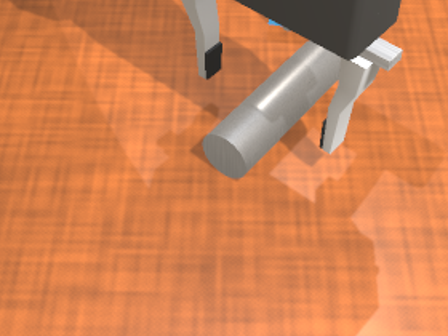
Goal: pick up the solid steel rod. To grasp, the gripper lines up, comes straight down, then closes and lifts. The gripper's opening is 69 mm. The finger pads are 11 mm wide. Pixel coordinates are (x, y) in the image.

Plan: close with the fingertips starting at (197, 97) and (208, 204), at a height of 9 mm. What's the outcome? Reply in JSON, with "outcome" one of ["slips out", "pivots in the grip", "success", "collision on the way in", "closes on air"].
{"outcome": "slips out"}
